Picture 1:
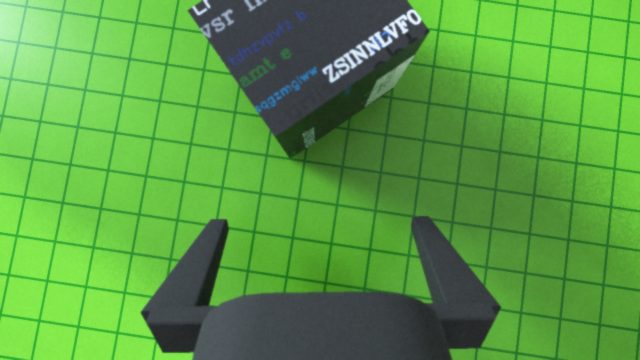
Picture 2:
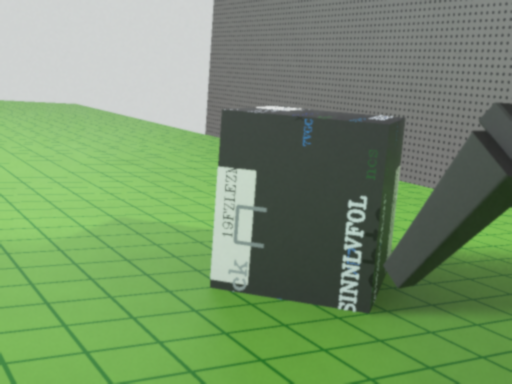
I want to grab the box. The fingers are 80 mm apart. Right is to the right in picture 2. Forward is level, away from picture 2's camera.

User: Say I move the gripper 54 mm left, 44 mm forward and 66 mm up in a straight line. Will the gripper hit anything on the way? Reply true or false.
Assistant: false
